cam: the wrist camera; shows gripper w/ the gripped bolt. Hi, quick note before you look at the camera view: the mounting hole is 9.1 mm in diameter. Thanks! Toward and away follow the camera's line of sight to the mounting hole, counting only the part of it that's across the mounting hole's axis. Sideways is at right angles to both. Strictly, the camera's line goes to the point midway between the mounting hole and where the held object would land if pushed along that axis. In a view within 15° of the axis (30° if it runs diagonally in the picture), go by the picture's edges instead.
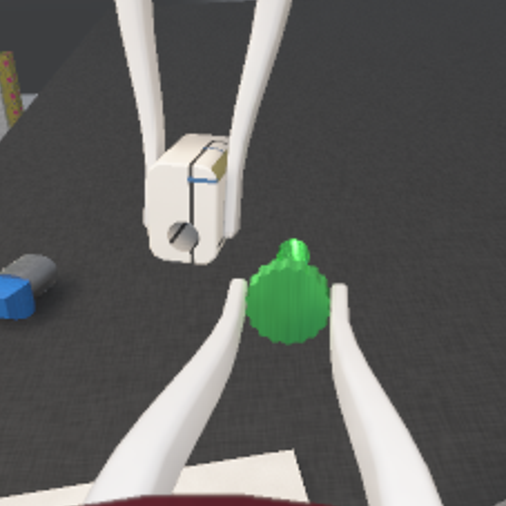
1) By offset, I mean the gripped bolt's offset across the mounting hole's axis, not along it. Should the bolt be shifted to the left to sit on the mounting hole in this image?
Yes
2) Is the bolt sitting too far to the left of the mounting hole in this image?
No
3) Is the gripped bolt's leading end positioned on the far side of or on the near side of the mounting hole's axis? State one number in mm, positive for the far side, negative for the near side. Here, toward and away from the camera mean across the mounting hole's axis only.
-16.7
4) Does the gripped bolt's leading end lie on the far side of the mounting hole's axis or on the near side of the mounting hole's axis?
Near side
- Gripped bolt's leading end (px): (293, 252)
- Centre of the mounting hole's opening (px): (183, 236)
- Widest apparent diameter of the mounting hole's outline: 33 px
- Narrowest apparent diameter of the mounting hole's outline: 29 px
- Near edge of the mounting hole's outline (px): (190, 223)
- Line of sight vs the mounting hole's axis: 27 degrees
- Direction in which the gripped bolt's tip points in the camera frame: [0.04, -0.39, 0.92]
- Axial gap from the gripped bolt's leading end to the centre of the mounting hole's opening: 10.7 mm
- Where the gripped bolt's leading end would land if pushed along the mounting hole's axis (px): (299, 237)
